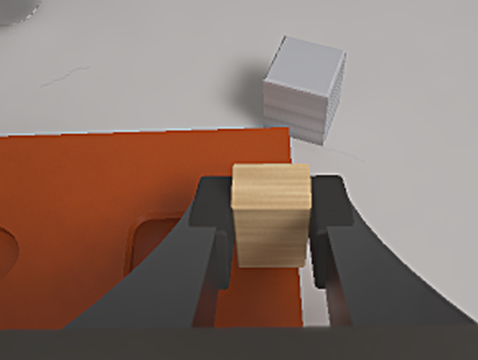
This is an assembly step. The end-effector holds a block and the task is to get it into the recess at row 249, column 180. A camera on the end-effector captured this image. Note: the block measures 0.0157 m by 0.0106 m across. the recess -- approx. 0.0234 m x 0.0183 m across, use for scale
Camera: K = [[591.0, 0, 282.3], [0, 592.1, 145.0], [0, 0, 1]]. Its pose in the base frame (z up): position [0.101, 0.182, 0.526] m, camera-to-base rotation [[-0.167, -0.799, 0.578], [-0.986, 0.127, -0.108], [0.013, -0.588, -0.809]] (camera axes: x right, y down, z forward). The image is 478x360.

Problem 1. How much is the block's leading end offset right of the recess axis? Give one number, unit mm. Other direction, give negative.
21.4
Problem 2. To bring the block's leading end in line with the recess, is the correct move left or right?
Left
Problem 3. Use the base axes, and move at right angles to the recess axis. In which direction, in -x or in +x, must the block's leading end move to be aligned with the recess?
+x
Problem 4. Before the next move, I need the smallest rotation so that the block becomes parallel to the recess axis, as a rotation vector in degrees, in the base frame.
[0, 0, 0]
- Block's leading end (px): (271, 246)
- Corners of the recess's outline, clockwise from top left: (134, 217), (229, 213), (229, 283), (126, 287)
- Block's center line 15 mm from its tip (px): (271, 215)
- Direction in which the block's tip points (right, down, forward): [-0.01, 0.59, 0.81]
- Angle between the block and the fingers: 56°
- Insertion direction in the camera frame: [-0.01, 0.59, 0.81]
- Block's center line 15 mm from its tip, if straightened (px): (271, 215)
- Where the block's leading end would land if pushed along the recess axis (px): (271, 249)
